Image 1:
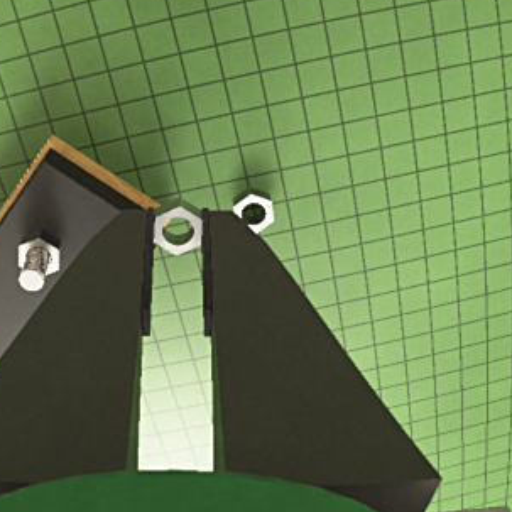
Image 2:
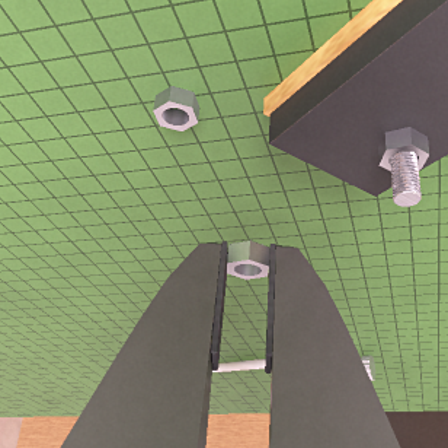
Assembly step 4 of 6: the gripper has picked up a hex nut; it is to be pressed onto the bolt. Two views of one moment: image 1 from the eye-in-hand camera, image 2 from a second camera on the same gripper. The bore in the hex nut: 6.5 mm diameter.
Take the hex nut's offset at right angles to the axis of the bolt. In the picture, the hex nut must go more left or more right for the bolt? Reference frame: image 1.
More left

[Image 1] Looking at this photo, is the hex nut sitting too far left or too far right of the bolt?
It's sitting too far right.

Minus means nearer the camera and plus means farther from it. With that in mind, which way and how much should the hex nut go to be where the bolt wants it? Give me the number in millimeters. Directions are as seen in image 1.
+24.5 mm

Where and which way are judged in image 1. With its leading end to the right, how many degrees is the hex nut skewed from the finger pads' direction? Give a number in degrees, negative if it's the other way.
-1
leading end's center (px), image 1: (178, 220)
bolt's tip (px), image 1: (31, 280)
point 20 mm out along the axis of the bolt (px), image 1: (14, 331)
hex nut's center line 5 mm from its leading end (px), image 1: (178, 231)
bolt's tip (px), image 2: (407, 199)
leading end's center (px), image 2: (249, 250)
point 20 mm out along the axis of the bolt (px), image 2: (414, 285)
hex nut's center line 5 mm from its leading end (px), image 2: (247, 269)
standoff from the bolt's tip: 0.42 cm
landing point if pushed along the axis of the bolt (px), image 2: (249, 234)
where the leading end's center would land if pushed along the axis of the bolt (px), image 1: (178, 211)

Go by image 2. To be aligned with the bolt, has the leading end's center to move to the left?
no

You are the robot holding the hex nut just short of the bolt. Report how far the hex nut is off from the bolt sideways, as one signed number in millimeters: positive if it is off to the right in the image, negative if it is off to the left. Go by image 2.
-35.2 mm
